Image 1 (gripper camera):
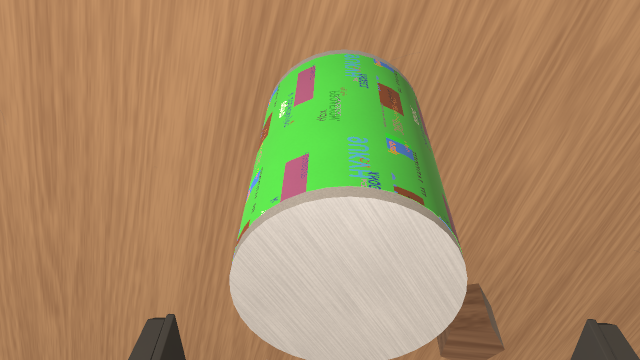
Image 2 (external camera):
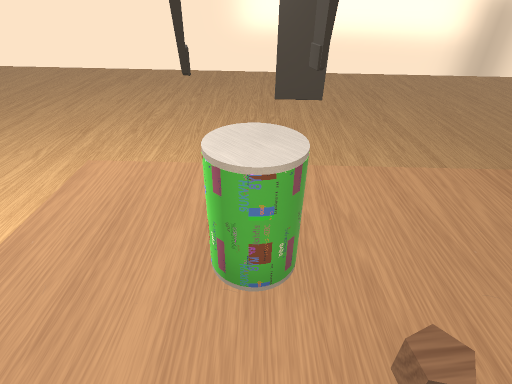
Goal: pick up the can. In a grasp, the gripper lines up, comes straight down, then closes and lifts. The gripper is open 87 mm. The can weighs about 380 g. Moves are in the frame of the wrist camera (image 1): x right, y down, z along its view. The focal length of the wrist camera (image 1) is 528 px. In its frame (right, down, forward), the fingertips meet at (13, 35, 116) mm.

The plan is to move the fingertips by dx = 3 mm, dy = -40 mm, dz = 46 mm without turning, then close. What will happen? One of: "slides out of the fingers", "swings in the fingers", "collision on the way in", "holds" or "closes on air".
slides out of the fingers

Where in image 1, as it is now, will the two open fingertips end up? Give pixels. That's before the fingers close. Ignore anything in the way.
(228, 164) and (511, 165)
